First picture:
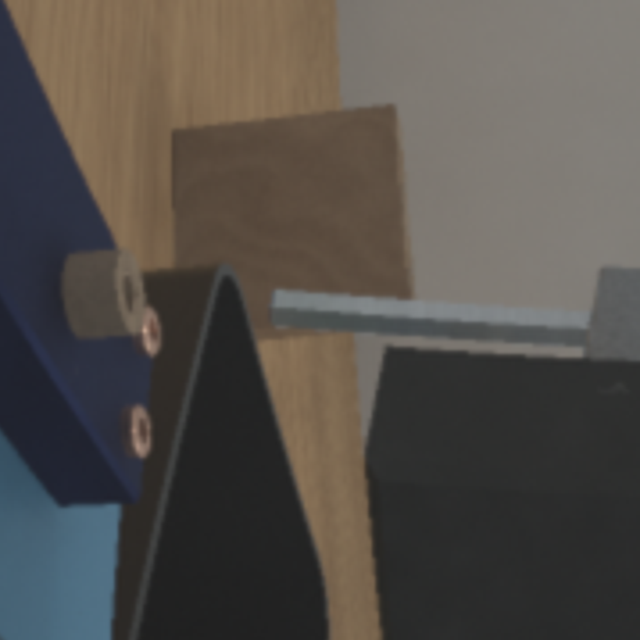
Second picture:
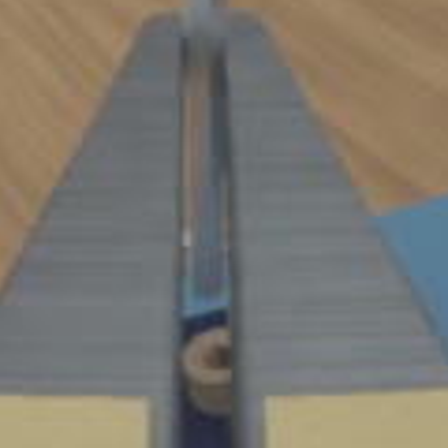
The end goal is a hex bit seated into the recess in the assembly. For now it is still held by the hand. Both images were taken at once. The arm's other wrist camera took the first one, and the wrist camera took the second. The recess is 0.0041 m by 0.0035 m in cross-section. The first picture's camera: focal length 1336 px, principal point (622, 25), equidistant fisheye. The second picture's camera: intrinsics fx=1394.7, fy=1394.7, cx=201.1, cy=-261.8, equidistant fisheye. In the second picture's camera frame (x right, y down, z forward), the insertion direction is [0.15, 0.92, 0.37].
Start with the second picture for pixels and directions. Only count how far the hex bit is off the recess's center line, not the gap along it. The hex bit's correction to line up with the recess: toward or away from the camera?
Away
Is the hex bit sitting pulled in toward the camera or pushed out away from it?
Pulled in toward the camera, 3.7 mm.
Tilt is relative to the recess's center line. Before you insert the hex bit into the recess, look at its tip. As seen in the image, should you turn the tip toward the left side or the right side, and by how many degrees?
The right side, 7 degrees
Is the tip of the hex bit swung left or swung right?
It's swung left.
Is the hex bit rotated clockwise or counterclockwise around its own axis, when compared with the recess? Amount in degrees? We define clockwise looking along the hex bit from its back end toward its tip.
Can't tell exactly from this view: somewhere between 5 deg clockwise and 24 deg counterclockwise. I'd look again from closer, or from another side.
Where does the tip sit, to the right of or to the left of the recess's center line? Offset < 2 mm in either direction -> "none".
none
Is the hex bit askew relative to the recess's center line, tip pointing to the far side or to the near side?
far side
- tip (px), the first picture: (273, 308)
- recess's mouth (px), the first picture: (130, 291)
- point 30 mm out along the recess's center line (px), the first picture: (438, 259)
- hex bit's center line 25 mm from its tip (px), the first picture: (545, 327)
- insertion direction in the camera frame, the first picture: [-0.99, 0.12, -0.07]
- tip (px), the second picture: (206, 288)
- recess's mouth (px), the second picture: (219, 355)
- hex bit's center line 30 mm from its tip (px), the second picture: (204, 76)
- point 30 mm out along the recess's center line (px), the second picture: (176, 152)
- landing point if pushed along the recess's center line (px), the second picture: (225, 378)
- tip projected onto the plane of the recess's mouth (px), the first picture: (126, 321)
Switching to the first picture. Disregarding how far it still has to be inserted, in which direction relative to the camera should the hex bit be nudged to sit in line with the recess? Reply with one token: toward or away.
away
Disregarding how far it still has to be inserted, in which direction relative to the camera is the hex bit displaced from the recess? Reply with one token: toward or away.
toward
